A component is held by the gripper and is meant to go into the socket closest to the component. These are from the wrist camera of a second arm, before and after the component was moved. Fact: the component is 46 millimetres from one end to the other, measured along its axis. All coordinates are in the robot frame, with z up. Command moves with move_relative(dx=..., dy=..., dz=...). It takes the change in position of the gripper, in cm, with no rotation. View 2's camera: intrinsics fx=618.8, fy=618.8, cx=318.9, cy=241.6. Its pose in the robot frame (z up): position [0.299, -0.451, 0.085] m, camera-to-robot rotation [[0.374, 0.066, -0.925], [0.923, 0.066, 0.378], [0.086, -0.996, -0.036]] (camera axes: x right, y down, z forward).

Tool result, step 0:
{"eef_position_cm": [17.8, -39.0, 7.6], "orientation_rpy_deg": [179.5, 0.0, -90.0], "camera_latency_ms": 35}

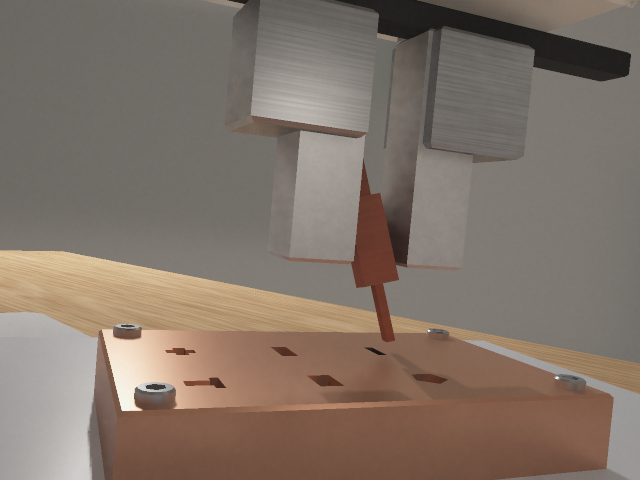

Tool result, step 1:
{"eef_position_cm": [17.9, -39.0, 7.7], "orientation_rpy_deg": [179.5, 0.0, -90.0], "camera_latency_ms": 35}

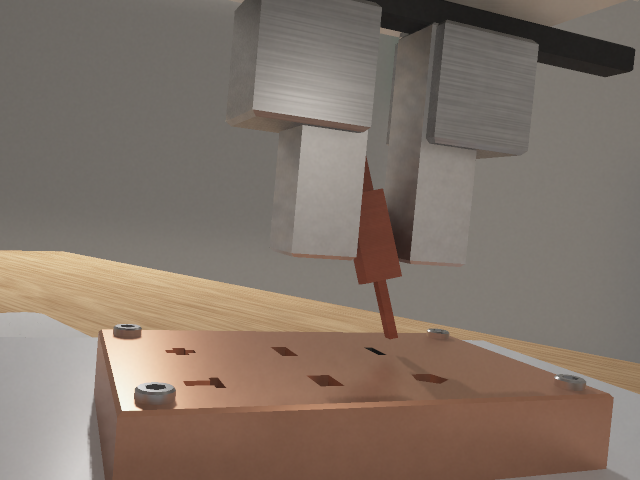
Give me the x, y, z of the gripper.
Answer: [17.9, -39.0, 7.7]
